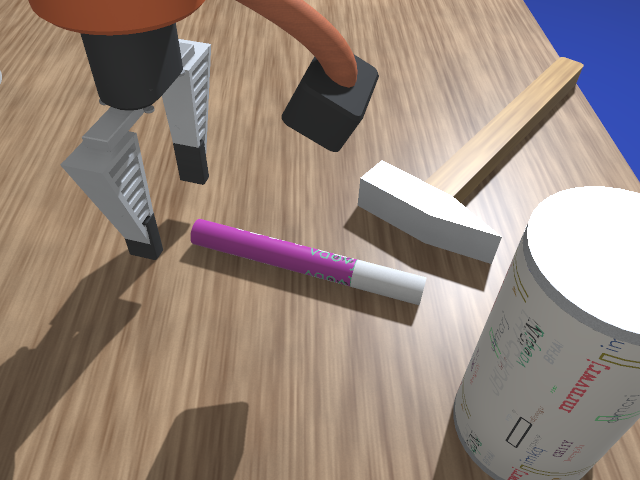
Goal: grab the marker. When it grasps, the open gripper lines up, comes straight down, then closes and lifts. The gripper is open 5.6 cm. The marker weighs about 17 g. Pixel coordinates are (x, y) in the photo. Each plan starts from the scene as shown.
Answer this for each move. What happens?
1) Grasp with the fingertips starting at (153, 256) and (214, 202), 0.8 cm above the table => A finger catches its edge, and pushes it aside.
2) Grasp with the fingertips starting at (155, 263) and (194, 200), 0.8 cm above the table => The fingers miss it, and close on air.
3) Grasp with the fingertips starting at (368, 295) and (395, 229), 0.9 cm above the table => A finger hits the hammer on the way in.
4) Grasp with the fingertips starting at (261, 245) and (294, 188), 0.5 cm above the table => A finger hits the marker on the way in.
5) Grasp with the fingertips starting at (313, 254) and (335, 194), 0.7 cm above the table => A finger hits the marker on the way in.
